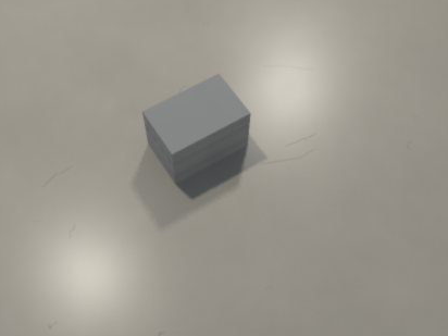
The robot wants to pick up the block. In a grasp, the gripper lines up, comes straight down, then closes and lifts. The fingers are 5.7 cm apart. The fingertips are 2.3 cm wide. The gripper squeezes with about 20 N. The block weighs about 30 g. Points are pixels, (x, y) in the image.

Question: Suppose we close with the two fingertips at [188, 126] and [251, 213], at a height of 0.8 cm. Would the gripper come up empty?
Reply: Yes
